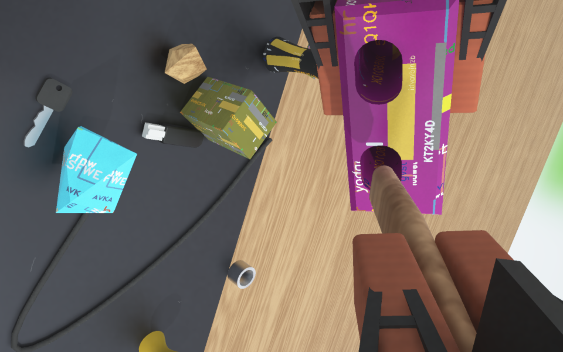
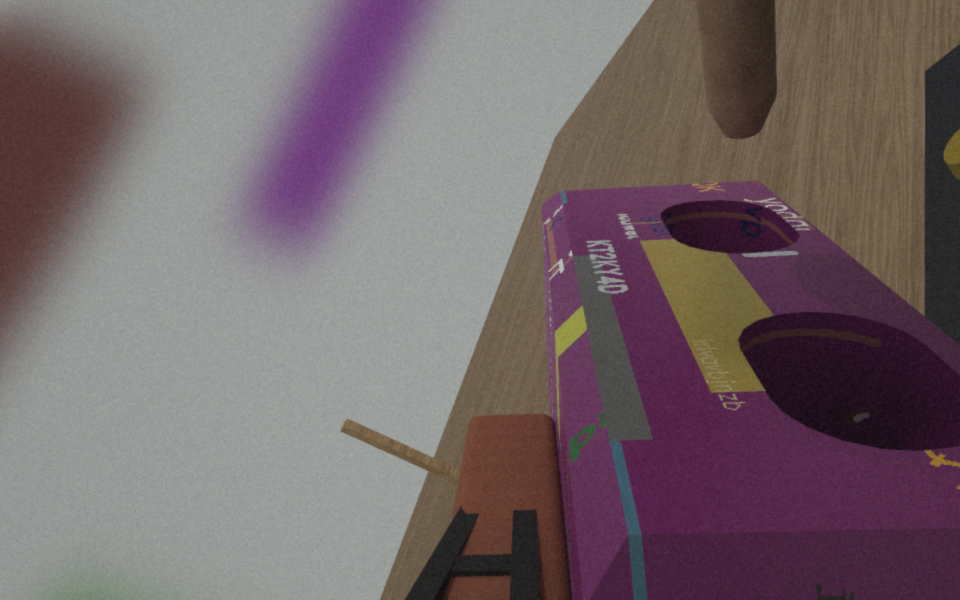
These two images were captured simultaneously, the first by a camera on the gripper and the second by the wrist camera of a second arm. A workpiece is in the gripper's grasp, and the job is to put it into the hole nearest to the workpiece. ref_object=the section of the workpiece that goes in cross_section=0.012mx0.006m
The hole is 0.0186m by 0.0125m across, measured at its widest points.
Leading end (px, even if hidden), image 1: x=379, y=182
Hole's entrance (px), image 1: x=380, y=170
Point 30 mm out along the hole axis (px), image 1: x=373, y=238
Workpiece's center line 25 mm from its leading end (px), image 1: x=395, y=214
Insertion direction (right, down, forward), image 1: [0.24, -0.60, 0.76]
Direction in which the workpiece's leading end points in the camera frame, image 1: [0.07, -0.28, 0.96]
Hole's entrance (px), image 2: x=725, y=224
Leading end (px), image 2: x=740, y=117
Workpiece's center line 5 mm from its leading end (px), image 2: x=737, y=69
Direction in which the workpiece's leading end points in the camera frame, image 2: [0.29, 0.70, 0.66]
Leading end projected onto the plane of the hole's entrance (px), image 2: x=732, y=237
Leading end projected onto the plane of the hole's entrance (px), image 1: x=382, y=158
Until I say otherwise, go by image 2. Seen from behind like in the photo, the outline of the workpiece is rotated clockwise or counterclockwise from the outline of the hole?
clockwise
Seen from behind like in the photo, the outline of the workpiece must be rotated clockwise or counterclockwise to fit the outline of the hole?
counterclockwise
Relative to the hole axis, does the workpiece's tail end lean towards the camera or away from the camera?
Towards
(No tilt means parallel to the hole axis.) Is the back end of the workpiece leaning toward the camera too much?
Yes
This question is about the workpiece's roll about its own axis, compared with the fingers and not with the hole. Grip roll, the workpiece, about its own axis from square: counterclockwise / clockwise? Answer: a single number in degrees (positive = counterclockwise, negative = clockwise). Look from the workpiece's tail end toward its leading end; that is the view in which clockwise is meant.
-9
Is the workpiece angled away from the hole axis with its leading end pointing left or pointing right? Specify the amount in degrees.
6 deg right
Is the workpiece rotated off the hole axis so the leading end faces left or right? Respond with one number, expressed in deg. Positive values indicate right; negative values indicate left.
6
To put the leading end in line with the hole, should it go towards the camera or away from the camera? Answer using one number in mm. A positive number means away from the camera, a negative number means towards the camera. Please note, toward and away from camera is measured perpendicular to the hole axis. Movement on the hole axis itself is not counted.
4.6
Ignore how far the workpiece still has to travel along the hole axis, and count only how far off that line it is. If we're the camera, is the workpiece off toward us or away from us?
toward us
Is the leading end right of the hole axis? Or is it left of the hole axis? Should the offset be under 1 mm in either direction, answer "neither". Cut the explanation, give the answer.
neither
